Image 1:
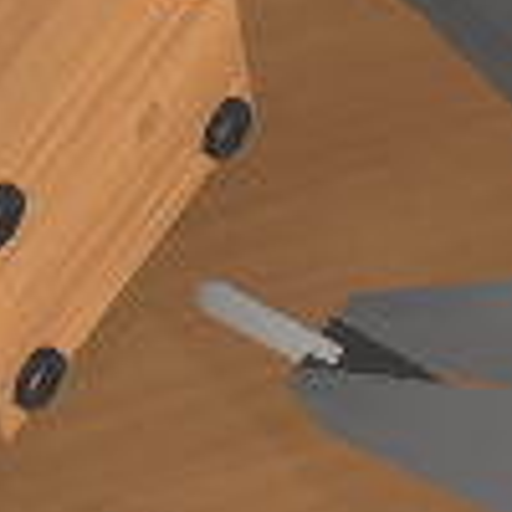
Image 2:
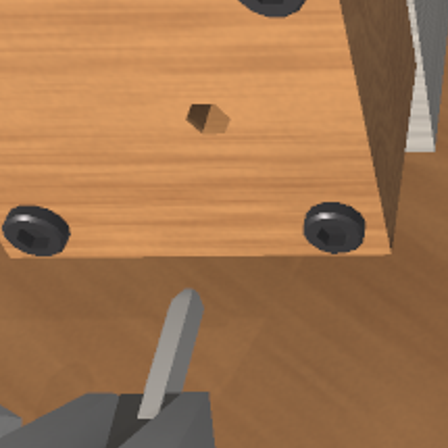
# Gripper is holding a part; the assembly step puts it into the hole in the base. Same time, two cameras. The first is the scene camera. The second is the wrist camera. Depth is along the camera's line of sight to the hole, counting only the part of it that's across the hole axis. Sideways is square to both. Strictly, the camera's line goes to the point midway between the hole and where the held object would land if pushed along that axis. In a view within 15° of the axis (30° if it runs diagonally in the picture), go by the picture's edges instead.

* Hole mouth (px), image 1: (148, 120)
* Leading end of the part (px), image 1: (197, 287)
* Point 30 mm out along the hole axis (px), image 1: (405, 256)
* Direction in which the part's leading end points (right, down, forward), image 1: [-0.86, -0.44, 0.26]
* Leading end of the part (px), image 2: (190, 293)
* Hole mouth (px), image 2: (208, 119)
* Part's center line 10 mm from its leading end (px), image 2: (169, 368)
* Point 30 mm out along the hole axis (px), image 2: (131, 364)
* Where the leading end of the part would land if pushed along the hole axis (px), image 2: (204, 242)
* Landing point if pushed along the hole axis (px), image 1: (136, 254)

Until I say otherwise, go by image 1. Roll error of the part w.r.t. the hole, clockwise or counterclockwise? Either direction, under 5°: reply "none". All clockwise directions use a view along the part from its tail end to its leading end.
none

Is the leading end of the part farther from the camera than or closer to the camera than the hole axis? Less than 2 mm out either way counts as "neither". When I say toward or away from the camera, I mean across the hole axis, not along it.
Farther

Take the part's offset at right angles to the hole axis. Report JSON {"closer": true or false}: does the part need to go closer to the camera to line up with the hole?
{"closer": true}

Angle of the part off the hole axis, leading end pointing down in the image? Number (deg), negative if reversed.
0

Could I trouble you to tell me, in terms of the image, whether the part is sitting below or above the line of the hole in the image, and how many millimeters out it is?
Below, 12.3 mm

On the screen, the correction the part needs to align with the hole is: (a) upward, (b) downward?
(a) upward
